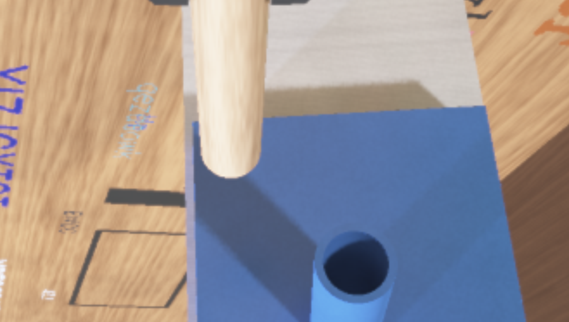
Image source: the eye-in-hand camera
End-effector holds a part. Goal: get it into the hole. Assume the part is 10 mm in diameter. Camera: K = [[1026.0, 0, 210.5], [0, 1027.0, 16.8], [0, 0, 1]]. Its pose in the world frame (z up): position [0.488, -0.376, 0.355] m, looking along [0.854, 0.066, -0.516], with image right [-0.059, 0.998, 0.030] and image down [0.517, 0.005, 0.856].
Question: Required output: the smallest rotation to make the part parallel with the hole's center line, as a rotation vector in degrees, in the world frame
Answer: [0, -1, 3]
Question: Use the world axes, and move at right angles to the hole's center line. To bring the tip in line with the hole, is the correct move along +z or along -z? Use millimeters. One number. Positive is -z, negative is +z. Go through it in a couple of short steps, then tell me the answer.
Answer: Move right ≈ 20.2 mm, along [-0.12, 0.99, 0.07]
Move to the far side ≈ -18.7 mm, along [-0.01, 0.07, -1.00]
z: 20.2 × 0.07 + -18.7 × -1.0 = 20.1 mm
Final answer: -20.1
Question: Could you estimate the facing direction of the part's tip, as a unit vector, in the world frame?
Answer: [1.00, 0.08, -0.02]
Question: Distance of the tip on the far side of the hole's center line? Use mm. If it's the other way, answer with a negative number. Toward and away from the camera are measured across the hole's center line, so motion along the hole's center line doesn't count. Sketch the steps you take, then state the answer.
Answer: Tip at (231,149), hole at (355,262)
Gap along the axis ≈ 0.4 mm
Pushed straight in, it lands at (231,150)
Its miss has a component of 109.7 px to the far side
Scale that way ≈ 5.86 px/mm
Offset = 109.7 / 5.86 = 18.7 mm
Final answer: 18.7
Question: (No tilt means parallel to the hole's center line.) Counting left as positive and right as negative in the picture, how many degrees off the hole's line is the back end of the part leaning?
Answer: -3°
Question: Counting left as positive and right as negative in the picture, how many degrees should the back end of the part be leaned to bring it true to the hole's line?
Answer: 3°
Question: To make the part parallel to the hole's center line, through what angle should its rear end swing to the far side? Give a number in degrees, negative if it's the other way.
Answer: 1
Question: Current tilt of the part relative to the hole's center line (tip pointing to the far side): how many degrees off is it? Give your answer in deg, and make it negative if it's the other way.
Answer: 1
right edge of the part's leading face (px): (260,150)
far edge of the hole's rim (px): (354,230)
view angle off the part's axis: 22°
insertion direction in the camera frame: [0.07, 0.51, 0.86]
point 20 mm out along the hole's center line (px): (363,218)
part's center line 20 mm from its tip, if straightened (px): (224,96)
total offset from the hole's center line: 27.6 mm
